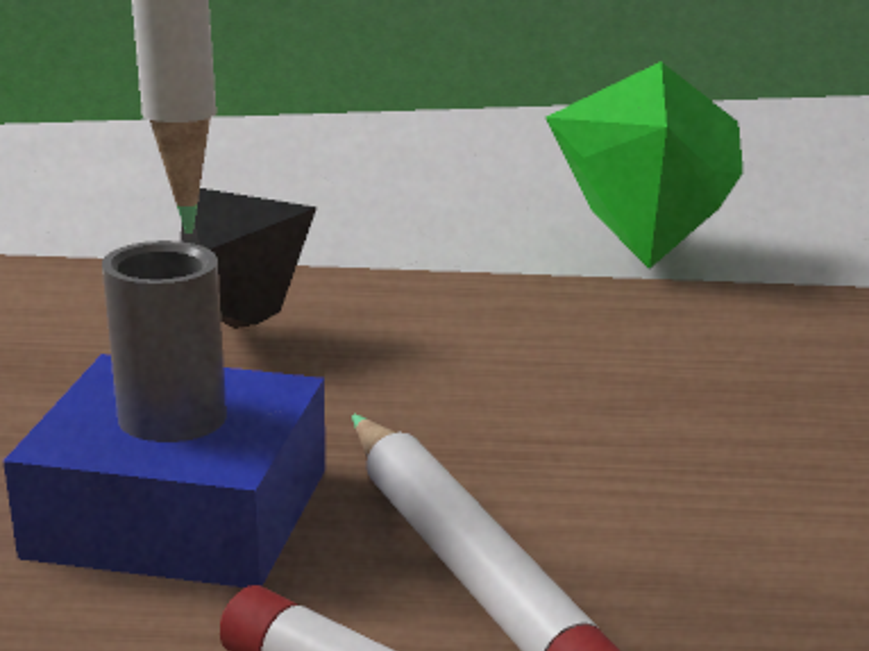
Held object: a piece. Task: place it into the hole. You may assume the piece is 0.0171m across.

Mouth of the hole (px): [159, 261]
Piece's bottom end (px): [189, 232]
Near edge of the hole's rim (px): [160, 277]
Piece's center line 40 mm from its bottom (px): [175, 64]
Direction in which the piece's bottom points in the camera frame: [-0.02, 0.88, 0.48]

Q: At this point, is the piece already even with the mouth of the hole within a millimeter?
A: No
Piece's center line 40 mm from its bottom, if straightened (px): [177, 67]
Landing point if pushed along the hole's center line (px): [191, 268]

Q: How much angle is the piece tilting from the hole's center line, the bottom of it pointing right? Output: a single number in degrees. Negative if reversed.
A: +1

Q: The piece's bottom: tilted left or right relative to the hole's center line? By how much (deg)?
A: Right, 1°

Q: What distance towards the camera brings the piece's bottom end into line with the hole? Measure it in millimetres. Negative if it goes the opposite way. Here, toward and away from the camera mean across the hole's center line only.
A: -5.3

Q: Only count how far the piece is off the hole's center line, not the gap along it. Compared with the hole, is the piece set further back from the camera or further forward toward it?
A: Further forward
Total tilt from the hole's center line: 3°
